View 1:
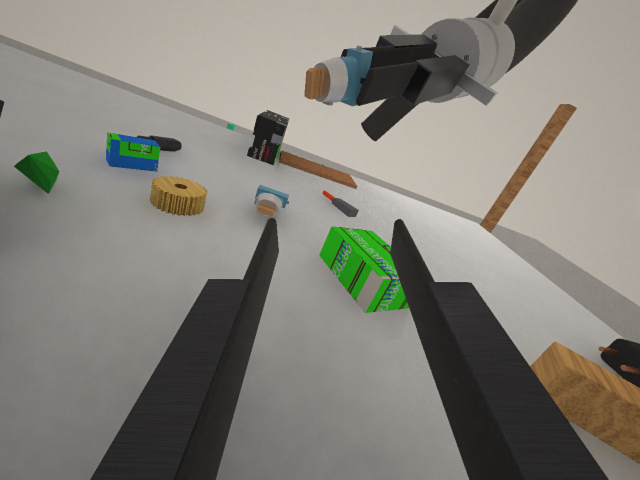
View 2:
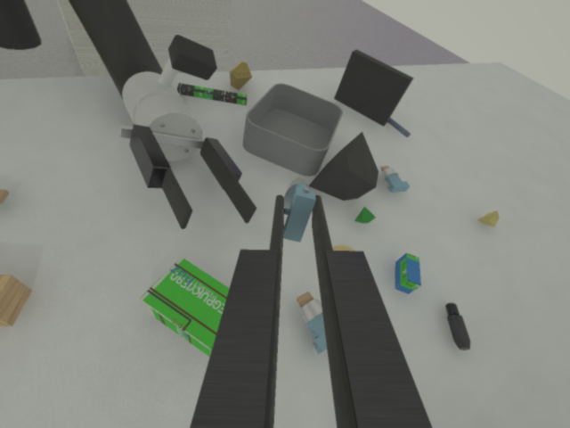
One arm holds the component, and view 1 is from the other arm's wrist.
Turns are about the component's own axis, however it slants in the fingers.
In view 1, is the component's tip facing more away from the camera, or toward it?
Toward

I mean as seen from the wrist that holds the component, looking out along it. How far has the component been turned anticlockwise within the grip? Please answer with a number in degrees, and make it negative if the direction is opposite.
-15
